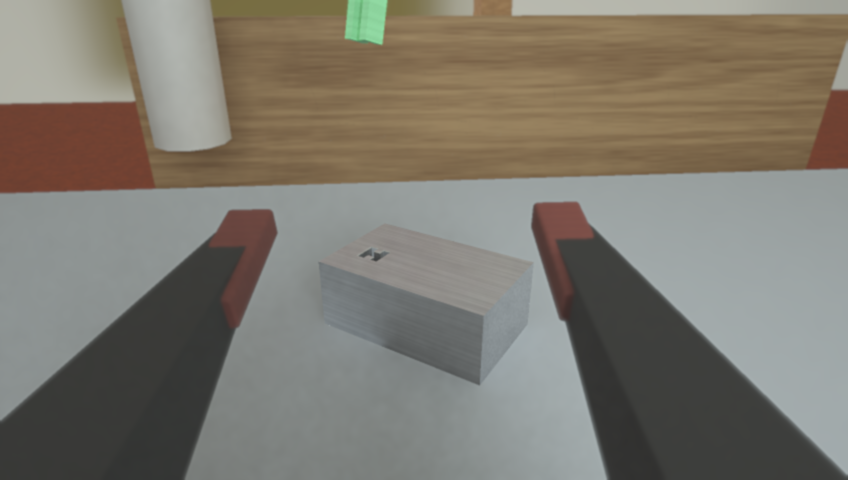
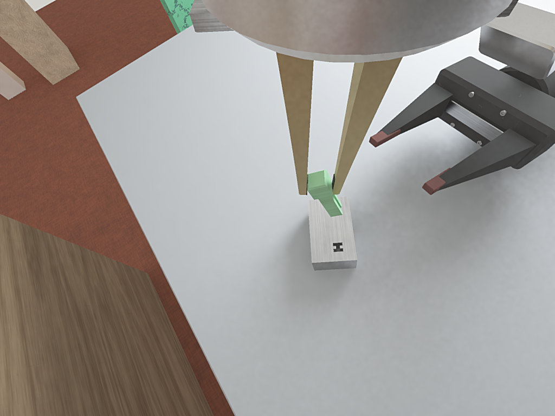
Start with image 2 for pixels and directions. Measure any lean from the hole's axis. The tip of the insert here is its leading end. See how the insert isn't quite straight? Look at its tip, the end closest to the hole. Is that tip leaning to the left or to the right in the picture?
Right
